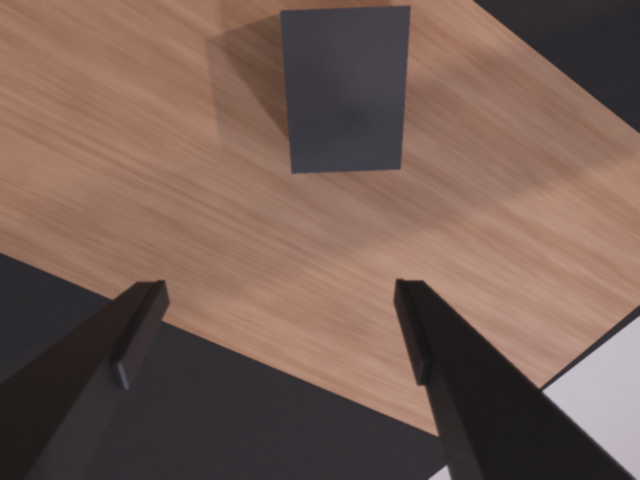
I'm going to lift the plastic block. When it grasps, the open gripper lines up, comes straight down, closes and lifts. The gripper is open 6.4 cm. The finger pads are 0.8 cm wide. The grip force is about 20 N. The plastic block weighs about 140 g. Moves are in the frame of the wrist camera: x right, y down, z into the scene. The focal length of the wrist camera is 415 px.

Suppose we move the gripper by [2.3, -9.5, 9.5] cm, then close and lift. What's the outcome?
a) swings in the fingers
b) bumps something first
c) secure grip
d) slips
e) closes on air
c

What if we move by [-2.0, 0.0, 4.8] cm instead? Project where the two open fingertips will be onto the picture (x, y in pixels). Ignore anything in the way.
[161, 276] and [321, 275]

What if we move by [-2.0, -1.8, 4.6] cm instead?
[160, 231] and [323, 230]

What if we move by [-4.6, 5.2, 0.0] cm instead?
[6, 476] and [234, 473]

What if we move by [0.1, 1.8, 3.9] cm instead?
[207, 326] and [377, 324]
